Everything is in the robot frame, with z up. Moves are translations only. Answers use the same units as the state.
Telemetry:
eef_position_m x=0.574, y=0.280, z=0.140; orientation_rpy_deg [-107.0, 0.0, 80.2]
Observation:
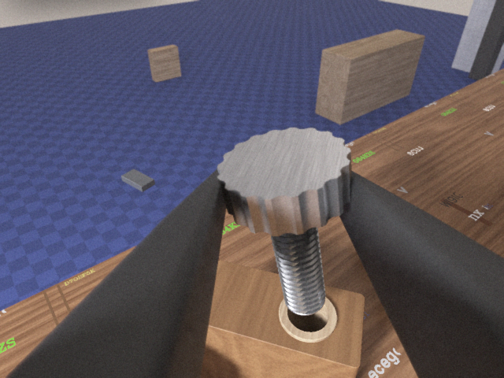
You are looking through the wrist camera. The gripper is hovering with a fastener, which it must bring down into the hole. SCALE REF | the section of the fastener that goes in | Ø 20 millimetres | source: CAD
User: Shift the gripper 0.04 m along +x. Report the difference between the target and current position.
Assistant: x=0.040, y=0.000, z=0.000

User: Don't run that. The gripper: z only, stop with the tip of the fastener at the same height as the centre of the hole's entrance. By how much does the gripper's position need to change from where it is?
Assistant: x=0.000, y=0.000, z=-0.017
